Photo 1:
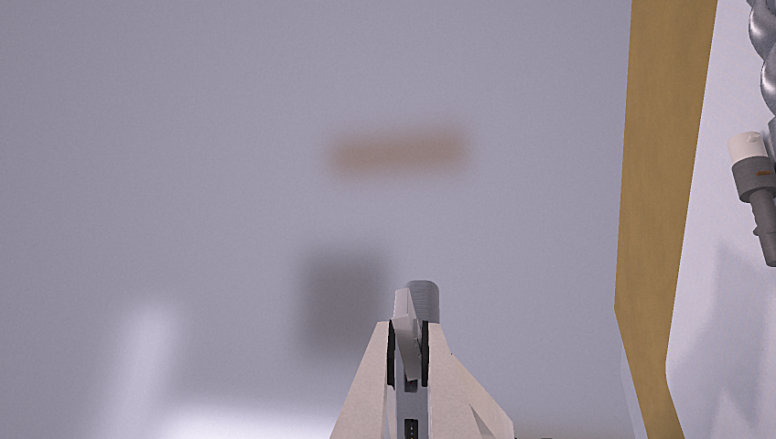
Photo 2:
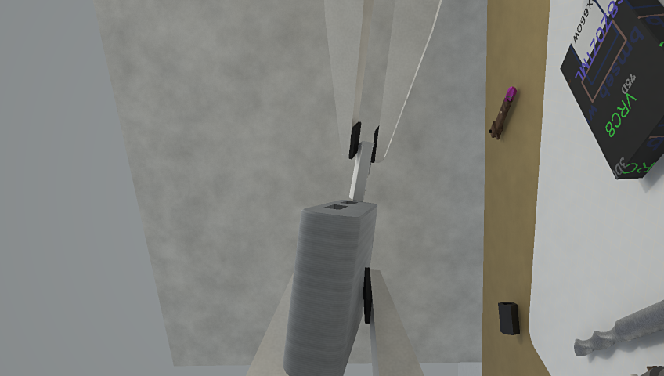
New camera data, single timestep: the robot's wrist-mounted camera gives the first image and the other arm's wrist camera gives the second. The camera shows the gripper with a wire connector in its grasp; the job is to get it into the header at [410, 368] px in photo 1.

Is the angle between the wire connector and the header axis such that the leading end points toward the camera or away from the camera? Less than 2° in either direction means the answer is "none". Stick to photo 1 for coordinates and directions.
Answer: none
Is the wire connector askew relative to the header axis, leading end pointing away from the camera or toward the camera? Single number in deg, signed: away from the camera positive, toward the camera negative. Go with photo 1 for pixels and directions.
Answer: 1
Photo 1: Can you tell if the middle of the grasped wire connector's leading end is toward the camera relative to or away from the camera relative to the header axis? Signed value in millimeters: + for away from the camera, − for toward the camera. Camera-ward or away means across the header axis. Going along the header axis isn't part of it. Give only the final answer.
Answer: -23.0
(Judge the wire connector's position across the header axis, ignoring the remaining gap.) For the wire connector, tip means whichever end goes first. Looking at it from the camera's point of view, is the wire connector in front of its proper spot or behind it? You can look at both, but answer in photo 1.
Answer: front
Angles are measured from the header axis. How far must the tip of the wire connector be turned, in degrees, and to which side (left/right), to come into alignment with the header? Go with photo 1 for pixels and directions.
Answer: 3 degrees, right
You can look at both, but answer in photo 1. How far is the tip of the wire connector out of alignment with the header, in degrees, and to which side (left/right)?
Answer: 3 degrees, left
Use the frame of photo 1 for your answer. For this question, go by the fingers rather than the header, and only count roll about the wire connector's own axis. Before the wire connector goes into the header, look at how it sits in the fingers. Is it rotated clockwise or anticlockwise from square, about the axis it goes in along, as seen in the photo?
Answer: It's rotated anticlockwise from square.
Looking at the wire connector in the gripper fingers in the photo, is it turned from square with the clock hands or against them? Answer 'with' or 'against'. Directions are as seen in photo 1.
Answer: against
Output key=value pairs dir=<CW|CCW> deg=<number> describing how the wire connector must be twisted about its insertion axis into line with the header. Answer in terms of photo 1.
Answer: dir=CW deg=13
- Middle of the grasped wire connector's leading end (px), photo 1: (408, 313)
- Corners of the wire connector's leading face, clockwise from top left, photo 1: (395, 289), (408, 287), (421, 336), (408, 339)
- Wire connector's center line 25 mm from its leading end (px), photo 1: (408, 345)
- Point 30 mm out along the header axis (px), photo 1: (405, 418)
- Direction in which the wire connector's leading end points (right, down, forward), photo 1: [0.05, -0.21, 0.98]
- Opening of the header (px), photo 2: (349, 202)
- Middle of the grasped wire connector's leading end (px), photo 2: (355, 199)
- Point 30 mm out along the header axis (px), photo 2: (358, 132)
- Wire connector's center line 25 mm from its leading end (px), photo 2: (364, 148)
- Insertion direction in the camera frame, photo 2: [-0.12, 0.99, 0.03]
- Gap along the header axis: 0.3 mm
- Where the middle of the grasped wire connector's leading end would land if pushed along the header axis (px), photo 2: (355, 200)
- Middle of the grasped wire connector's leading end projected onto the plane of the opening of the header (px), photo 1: (408, 313)
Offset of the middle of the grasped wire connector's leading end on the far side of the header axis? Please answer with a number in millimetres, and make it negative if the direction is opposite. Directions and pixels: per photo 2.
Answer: 23.1
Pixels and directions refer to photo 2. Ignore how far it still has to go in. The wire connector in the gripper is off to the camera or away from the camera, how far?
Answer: Away from the camera, 23.1 mm.
